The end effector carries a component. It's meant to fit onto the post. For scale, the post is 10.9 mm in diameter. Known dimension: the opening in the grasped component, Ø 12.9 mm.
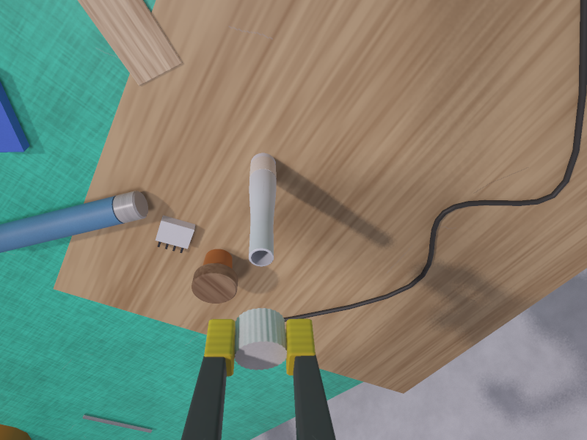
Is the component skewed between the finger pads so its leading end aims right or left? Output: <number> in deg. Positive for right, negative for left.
-3

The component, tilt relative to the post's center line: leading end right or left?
Left

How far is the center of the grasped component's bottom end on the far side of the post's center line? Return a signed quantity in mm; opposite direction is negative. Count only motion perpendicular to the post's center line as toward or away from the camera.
-2.2
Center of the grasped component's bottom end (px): [259, 323]
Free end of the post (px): [261, 257]
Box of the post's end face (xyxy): [248, 248, 273, 266]
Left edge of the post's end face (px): [248, 257]
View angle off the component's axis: 55°
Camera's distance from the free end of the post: 17.3 cm
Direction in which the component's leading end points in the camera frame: [-0.10, -0.65, 0.76]
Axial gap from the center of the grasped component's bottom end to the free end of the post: 36.0 mm
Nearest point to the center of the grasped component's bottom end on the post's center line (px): [259, 326]
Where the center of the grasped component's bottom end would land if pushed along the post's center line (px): [261, 254]
